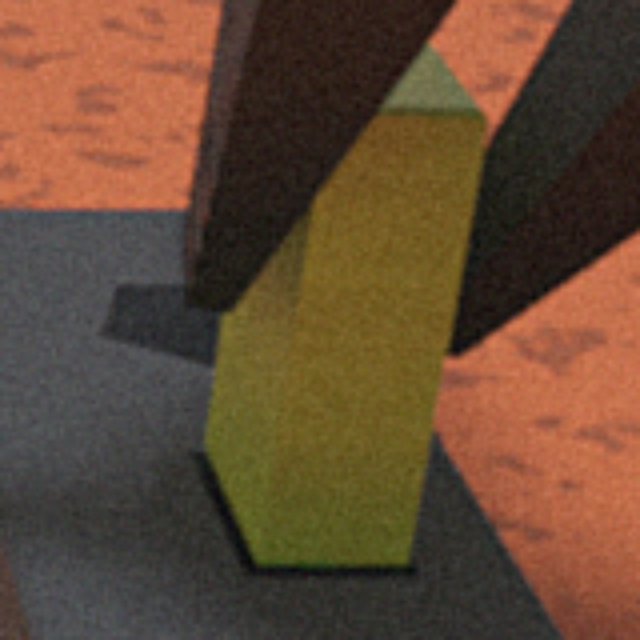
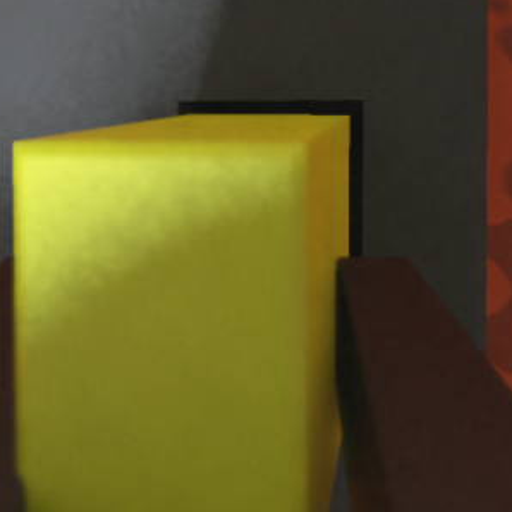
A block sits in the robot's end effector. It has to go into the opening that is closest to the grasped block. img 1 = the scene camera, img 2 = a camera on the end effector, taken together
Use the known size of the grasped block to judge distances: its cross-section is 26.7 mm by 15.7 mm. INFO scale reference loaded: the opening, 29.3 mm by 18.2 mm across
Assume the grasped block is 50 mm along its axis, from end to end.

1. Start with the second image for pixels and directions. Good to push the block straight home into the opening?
Yes. It's lined up and straight, so guide it straight in.
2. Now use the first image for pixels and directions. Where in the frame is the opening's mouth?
(300, 512)
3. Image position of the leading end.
(301, 507)
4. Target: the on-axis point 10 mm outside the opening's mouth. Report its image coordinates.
(311, 427)
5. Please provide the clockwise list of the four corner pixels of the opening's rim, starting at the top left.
(188, 451), (351, 451), (421, 577), (246, 577)
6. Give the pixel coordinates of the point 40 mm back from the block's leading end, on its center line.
(359, 157)
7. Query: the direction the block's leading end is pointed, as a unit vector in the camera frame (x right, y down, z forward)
[-0.05, 0.89, 0.46]
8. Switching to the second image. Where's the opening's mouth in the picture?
(269, 250)
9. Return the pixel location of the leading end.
(268, 251)
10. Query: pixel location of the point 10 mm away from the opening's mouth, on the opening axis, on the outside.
(253, 264)
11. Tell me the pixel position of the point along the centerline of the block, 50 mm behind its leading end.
(156, 396)
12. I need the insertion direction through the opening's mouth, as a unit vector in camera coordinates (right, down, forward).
[0.20, -0.03, 0.98]
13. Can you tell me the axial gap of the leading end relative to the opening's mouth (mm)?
1 mm
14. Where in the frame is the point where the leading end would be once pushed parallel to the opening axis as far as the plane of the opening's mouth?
(269, 251)
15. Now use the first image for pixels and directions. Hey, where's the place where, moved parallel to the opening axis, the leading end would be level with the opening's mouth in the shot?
(300, 512)
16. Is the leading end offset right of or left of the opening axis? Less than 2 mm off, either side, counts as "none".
none
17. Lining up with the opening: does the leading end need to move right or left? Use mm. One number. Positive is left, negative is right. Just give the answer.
0
